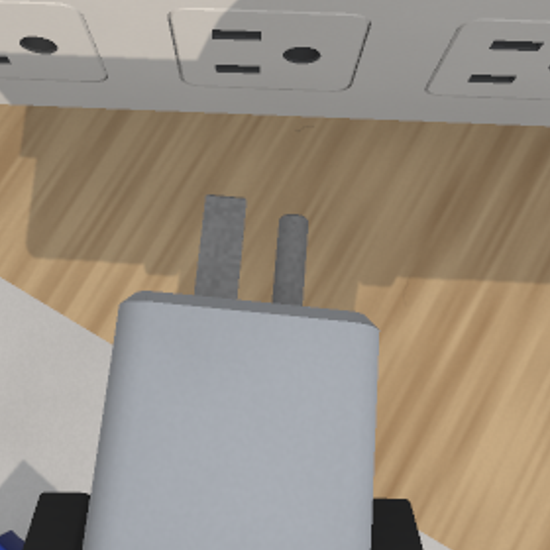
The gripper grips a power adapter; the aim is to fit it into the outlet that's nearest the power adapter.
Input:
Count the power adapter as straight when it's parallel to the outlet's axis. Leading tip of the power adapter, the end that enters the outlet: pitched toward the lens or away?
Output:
Away
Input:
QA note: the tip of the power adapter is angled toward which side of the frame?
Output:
Right
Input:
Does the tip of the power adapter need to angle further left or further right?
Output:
Further left
